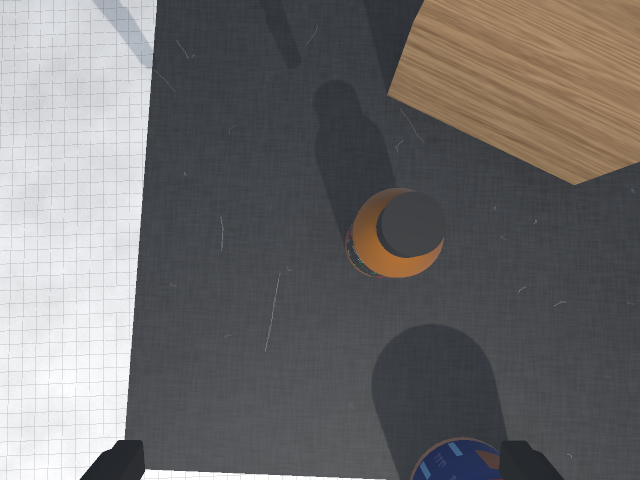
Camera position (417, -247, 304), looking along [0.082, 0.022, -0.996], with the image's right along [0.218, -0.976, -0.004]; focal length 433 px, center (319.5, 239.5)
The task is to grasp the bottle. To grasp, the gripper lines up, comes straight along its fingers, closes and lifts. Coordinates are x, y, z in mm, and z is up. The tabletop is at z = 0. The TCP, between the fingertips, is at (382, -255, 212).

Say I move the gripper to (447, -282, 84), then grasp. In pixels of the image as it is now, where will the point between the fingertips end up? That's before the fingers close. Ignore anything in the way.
(400, 234)

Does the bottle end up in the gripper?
Yes.

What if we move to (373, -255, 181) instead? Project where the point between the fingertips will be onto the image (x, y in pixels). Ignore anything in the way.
(314, 441)
